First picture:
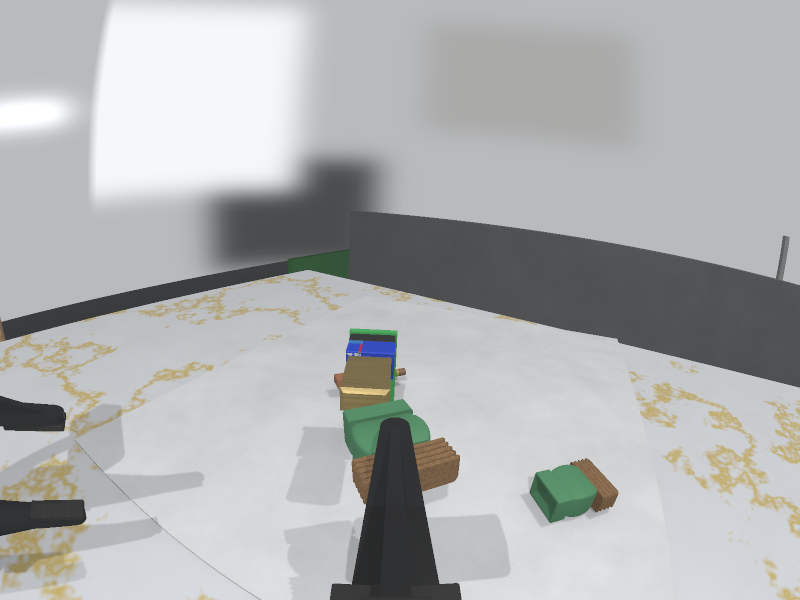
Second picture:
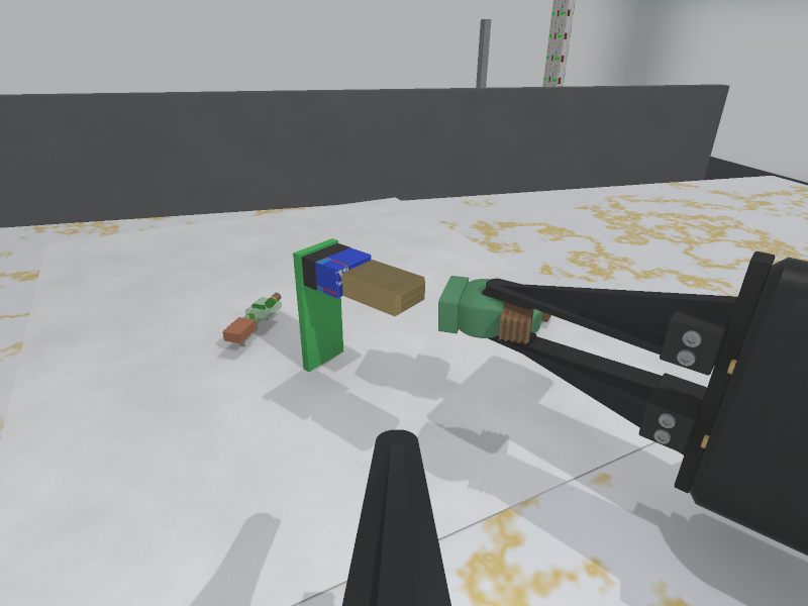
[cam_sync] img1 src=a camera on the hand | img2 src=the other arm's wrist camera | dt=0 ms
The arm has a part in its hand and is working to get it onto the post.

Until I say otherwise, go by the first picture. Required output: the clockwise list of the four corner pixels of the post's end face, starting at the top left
(343, 393), (385, 395), (384, 411), (343, 409)
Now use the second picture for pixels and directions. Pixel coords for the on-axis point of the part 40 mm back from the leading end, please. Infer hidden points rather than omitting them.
(529, 313)
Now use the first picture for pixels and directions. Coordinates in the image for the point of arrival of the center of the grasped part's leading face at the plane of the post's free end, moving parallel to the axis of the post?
(376, 403)
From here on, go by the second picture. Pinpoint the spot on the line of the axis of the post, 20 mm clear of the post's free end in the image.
(446, 310)
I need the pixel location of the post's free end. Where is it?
(413, 297)
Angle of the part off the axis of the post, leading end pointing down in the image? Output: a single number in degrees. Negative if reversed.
12
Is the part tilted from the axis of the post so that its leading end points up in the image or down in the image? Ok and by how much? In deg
down, 12°
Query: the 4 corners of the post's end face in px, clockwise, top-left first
(400, 296), (425, 283), (424, 299), (400, 312)
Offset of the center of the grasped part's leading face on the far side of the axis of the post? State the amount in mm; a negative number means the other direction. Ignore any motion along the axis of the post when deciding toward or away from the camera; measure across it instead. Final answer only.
4.6
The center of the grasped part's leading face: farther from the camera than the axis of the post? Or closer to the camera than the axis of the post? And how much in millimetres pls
farther, 4.6 mm
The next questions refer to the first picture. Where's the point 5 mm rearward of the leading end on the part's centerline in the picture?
(378, 427)
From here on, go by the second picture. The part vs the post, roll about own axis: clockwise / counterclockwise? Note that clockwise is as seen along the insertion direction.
counterclockwise
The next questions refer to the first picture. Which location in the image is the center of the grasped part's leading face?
(374, 421)
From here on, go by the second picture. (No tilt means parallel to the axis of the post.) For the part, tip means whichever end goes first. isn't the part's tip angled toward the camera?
yes
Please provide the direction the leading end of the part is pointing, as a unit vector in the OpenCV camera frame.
[-0.96, -0.13, 0.26]
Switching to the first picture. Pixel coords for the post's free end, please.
(364, 402)
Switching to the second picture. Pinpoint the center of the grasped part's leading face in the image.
(444, 302)
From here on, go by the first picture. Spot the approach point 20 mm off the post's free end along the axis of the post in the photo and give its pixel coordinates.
(360, 427)
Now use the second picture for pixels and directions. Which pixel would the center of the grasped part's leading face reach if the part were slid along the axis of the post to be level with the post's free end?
(420, 293)
